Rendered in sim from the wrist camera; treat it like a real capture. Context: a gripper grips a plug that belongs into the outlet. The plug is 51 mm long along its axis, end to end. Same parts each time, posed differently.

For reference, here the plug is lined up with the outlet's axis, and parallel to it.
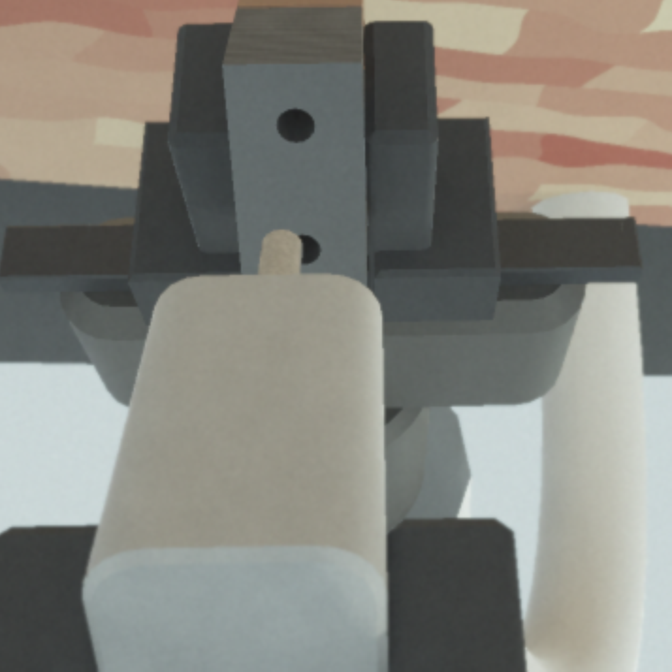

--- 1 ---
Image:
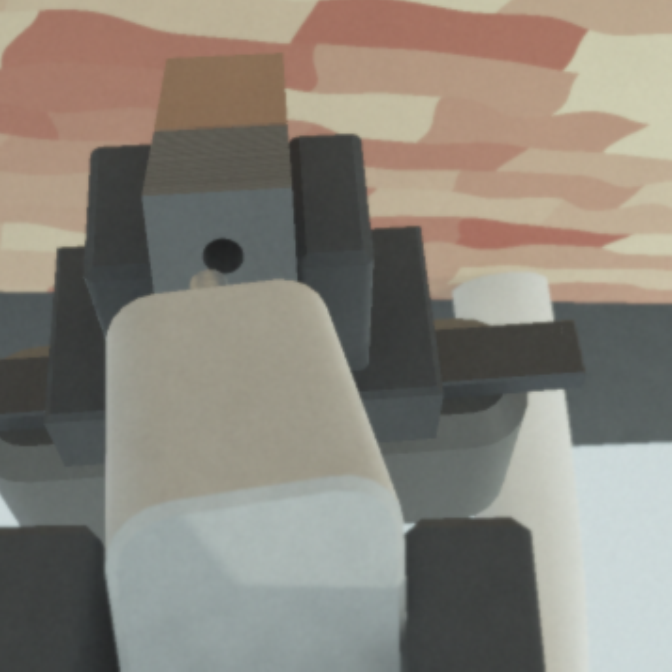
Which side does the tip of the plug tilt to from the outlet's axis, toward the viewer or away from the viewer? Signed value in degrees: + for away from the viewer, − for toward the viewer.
6
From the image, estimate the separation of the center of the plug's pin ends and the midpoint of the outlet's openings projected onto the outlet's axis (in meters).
0.0109

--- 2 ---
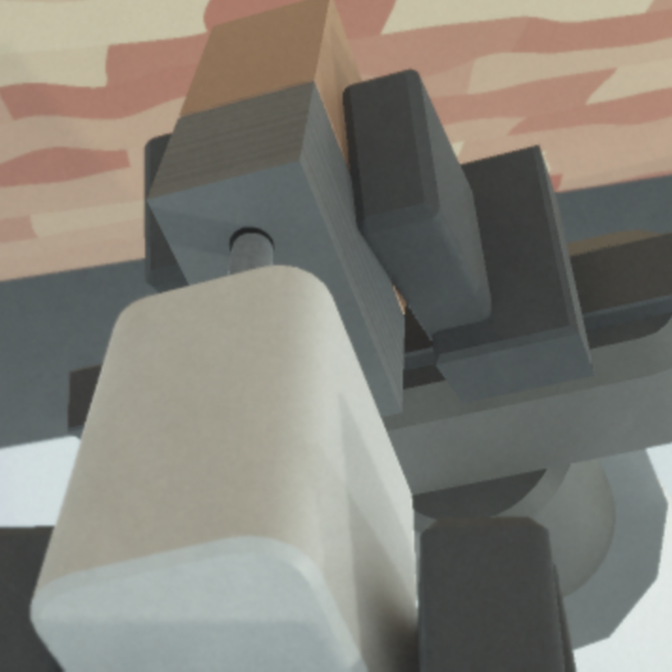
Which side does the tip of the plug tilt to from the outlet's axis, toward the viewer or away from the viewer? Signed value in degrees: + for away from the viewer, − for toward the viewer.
1
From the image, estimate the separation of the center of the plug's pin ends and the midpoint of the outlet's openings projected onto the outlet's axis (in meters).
0.0006

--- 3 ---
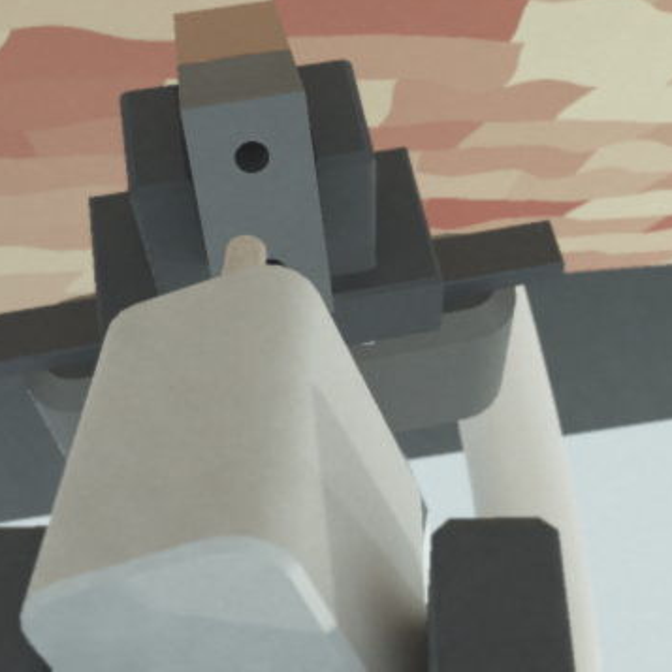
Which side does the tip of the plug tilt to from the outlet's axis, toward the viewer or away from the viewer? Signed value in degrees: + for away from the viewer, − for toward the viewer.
-4
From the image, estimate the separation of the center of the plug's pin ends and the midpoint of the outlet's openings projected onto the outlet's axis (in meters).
0.0394

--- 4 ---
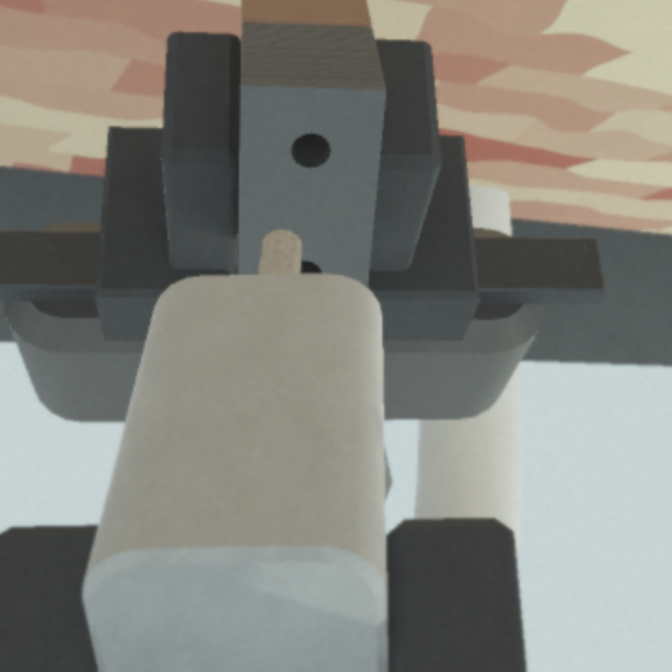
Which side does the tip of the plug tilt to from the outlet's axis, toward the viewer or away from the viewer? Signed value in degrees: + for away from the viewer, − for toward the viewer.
1
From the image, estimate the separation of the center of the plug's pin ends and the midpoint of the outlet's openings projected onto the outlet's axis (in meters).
0.0208

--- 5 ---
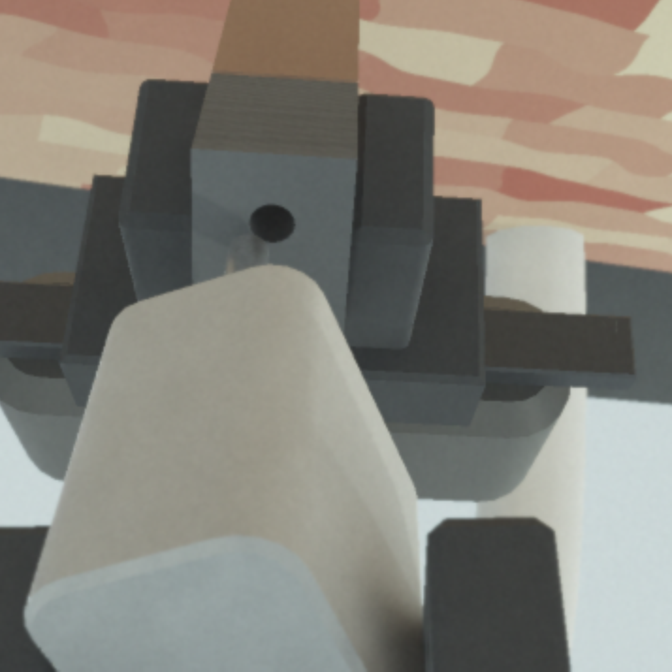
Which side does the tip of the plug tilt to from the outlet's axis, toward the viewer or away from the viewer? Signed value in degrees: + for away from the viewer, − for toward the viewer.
0
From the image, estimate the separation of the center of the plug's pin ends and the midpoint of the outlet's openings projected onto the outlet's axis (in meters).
0.0014

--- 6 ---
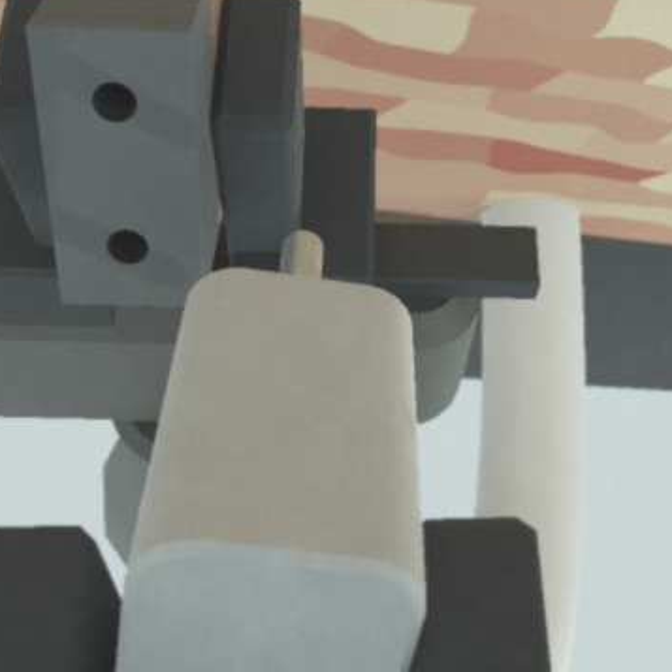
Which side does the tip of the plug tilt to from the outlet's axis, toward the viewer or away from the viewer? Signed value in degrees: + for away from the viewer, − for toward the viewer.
0
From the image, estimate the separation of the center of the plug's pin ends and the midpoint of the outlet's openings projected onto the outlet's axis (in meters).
0.0104
